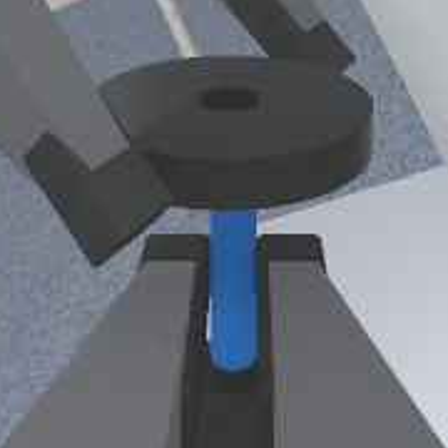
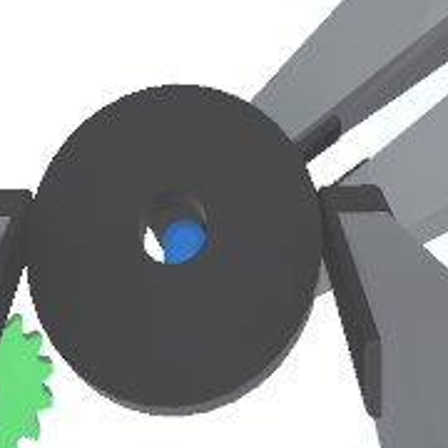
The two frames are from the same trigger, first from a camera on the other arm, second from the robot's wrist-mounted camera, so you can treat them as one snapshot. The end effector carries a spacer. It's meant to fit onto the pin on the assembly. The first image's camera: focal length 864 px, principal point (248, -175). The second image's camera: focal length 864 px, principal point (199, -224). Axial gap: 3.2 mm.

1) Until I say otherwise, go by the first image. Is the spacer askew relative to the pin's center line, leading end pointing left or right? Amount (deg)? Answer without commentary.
0 degrees

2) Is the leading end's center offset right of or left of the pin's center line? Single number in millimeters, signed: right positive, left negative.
-0.5

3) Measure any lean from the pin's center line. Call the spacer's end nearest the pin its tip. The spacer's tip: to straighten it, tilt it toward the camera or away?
Away, by 5°.

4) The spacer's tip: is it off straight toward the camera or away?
Toward, by 5°.

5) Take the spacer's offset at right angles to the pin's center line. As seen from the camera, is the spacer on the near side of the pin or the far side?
far
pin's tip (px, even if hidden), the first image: (232, 167)
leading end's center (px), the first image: (229, 143)
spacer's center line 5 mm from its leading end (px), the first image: (229, 111)
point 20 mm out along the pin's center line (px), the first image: (232, 44)
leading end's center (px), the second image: (177, 241)
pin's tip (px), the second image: (184, 240)
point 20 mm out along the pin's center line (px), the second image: (183, 187)
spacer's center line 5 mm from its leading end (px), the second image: (174, 230)
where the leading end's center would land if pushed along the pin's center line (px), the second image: (177, 249)
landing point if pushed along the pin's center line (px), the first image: (229, 162)
